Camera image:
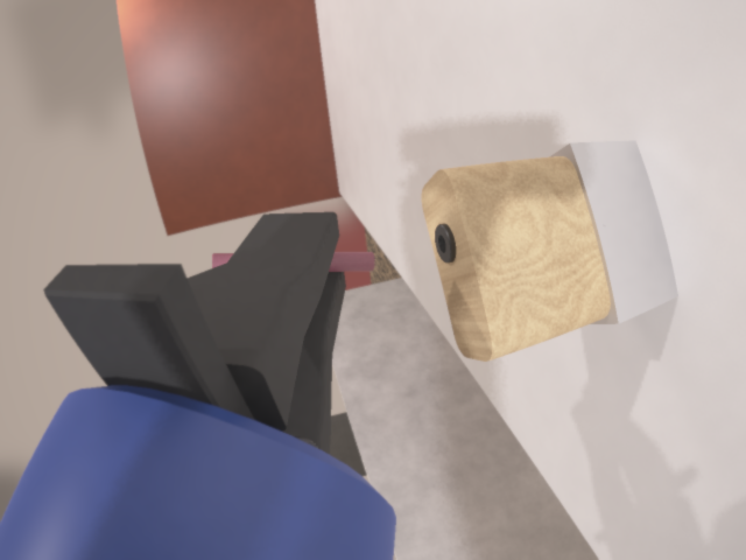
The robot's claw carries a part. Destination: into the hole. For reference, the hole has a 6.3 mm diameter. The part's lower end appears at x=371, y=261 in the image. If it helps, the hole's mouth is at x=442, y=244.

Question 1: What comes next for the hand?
Tilt the part's back end 11.2° toward the bottom of the picture and 7.4° away from the viewer, pivoting on its tip. Shift the part 0.7 mm toward the top of the picture and 1.3 mm away from the viewer. Then slide it straight in.
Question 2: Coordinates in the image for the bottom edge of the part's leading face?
x=372, y=271
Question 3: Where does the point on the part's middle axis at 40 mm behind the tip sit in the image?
x=242, y=263
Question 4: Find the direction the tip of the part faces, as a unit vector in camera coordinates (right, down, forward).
[0.95, -0.02, 0.31]
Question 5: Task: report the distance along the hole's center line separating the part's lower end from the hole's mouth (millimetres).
25.0 mm
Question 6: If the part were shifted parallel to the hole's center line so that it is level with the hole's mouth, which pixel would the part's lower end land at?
x=444, y=245
